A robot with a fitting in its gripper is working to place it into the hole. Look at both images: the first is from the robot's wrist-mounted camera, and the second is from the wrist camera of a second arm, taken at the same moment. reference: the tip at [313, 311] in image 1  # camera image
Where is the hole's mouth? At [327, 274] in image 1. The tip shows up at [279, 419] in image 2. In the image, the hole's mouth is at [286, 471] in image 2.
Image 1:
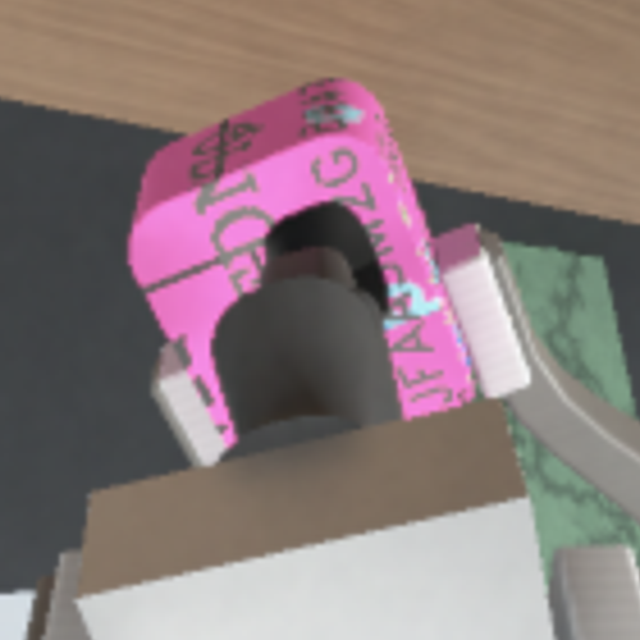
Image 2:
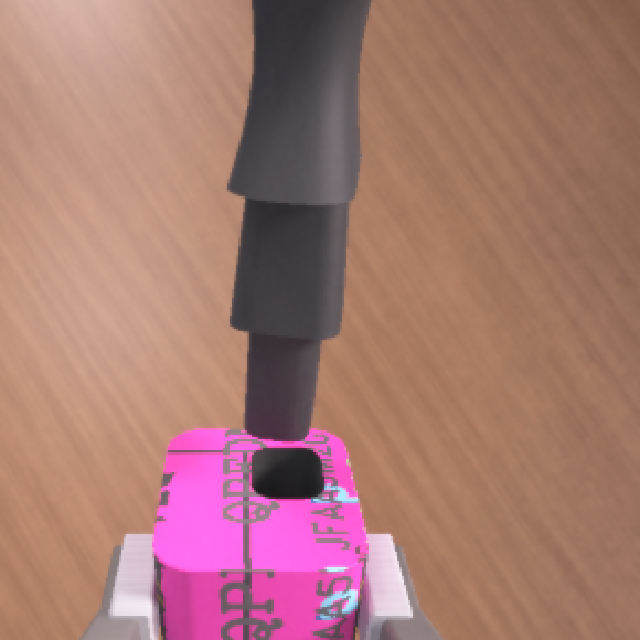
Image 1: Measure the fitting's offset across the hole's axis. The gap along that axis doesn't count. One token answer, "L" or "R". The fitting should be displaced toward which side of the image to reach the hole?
R

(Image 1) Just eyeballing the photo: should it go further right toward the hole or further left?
It should go further right.

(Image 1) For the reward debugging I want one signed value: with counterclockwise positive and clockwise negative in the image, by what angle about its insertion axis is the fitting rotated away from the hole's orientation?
-9°

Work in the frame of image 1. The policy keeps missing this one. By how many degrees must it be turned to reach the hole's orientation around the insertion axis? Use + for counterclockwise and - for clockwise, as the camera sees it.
9°

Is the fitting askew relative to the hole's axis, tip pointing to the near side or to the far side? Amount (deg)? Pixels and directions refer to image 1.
Far side, 1°

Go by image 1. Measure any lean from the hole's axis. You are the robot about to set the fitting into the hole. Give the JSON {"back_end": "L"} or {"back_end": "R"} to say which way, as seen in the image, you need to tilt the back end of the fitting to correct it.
{"back_end": "L"}

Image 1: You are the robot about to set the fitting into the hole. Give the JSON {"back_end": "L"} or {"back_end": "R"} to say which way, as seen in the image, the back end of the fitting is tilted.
{"back_end": "R"}

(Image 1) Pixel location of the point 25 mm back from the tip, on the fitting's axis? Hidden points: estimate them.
[323, 414]

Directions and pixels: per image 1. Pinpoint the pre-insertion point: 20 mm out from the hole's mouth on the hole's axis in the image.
[329, 350]

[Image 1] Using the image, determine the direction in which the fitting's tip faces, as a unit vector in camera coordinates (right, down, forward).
[-0.02, -0.63, 0.77]

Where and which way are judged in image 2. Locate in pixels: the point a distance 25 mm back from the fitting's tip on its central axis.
[292, 269]

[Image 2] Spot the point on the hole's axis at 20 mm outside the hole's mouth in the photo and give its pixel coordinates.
[292, 366]

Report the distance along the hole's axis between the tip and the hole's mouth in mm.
10.1 mm

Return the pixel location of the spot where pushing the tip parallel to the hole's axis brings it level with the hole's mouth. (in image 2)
[277, 469]

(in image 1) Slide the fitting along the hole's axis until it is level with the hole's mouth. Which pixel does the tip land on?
[312, 274]
